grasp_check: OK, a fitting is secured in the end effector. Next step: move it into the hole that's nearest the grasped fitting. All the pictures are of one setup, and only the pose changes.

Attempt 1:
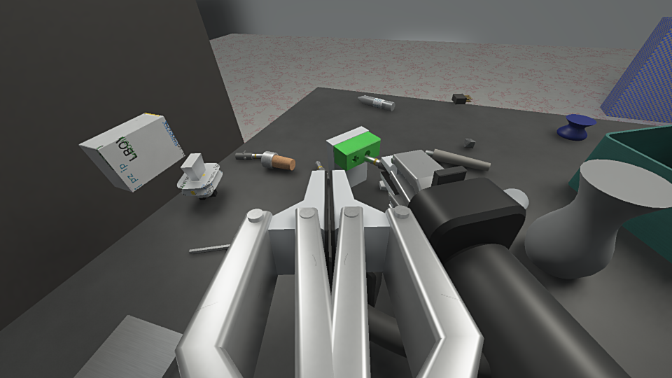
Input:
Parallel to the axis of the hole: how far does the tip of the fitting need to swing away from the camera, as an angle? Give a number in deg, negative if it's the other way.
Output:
7

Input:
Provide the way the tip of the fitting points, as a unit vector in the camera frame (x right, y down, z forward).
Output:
[-0.75, -0.37, 0.55]

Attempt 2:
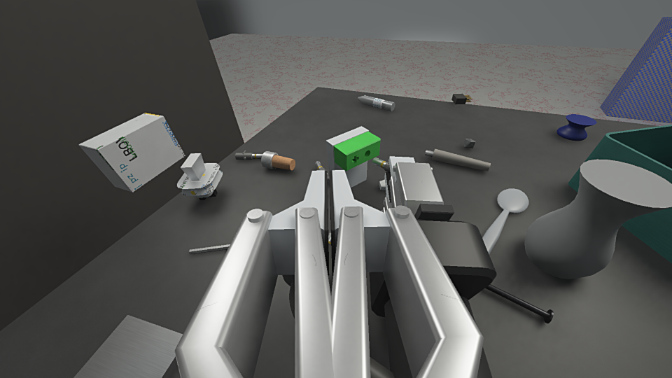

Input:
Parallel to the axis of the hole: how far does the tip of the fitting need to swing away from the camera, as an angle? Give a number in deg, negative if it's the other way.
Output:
-7

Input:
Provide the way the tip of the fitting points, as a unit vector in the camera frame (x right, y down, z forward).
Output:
[-0.57, -0.38, 0.73]
